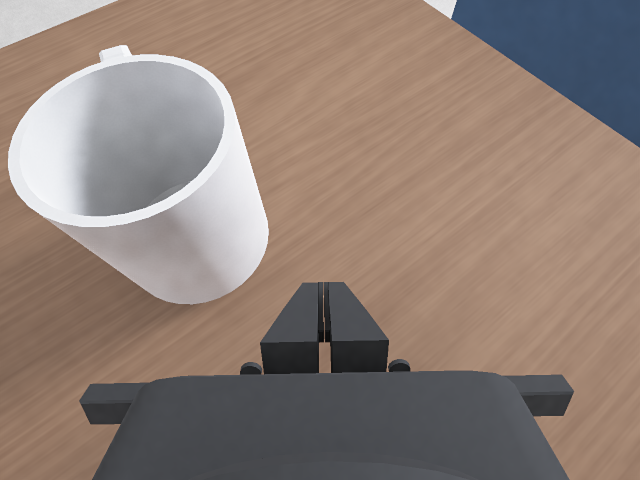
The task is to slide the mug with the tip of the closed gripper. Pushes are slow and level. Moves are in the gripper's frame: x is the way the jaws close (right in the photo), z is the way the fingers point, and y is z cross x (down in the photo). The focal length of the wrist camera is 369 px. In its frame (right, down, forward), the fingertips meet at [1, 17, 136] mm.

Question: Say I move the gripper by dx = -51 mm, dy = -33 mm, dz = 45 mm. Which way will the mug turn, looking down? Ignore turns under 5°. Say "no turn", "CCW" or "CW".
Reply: CCW
